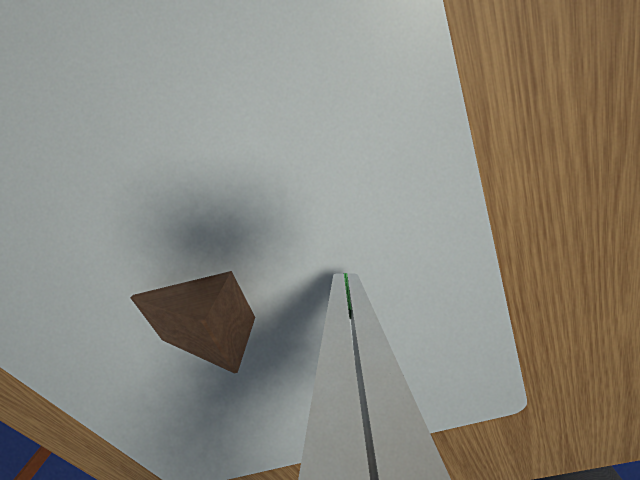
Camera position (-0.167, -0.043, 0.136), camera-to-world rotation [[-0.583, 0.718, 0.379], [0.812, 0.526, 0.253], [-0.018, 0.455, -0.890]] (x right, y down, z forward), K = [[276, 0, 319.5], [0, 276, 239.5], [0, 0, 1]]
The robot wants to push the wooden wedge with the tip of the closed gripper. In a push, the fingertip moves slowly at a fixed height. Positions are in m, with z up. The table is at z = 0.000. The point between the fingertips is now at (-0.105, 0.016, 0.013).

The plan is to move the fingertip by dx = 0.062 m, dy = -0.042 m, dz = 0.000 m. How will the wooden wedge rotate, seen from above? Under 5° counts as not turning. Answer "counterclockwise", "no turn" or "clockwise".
no turn

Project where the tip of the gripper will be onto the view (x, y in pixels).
(221, 311)

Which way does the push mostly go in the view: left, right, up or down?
left

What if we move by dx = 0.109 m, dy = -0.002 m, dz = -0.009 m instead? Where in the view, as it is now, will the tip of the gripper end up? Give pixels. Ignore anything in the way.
(247, 370)

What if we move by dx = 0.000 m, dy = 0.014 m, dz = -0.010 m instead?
(364, 278)

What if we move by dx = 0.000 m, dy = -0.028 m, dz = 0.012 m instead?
(299, 262)
